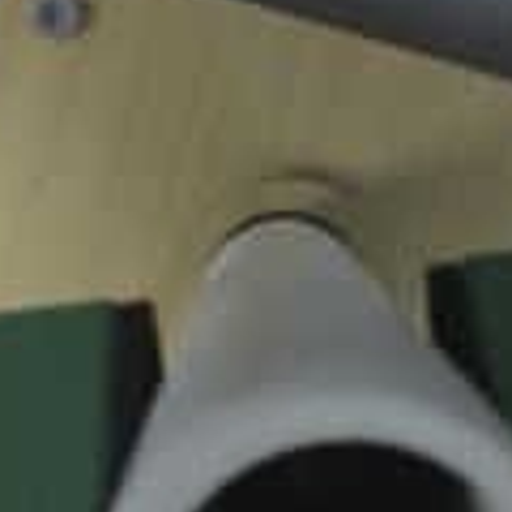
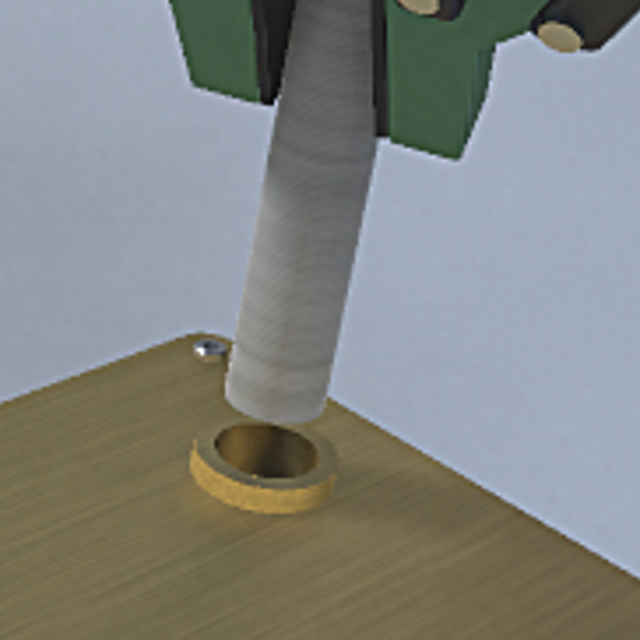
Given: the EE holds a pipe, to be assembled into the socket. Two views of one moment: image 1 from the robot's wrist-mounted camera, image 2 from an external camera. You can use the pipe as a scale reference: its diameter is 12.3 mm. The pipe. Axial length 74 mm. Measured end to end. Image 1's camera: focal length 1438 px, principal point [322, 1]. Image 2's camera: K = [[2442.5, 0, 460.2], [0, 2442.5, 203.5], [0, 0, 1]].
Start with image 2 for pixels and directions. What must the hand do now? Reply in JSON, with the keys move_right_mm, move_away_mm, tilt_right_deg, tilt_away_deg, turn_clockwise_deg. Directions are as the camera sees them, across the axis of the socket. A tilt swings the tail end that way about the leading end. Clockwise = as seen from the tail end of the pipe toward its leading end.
{"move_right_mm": 0.2, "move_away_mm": 0.0, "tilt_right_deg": 0, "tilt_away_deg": 0, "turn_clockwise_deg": 0}
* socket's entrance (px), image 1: [285, 292]
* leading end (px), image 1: [283, 303]
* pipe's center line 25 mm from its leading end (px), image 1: [292, 350]
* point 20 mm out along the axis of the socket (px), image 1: [289, 322]
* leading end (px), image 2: [274, 397]
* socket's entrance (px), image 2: [266, 450]
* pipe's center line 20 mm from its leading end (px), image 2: [303, 250]
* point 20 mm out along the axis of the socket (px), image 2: [294, 306]
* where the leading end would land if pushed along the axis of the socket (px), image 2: [264, 450]
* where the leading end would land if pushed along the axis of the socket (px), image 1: [282, 293]
